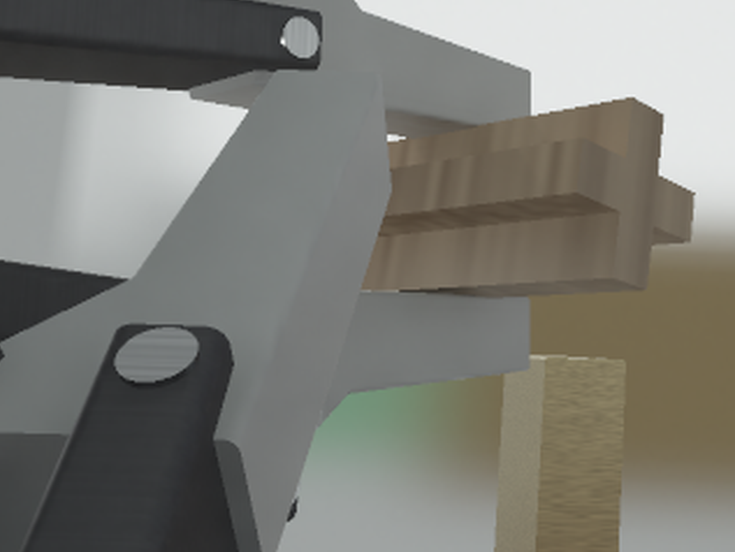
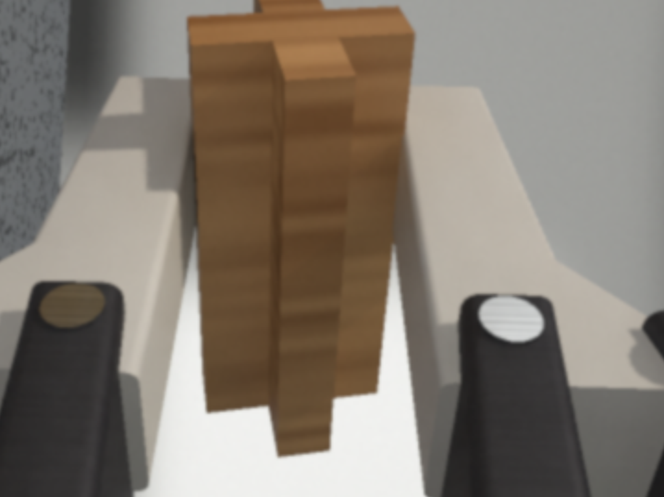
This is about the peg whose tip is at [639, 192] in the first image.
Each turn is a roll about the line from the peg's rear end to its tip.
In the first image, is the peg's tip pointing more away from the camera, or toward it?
toward
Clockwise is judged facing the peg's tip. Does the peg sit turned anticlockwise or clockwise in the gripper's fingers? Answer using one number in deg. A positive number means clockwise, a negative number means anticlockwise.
11
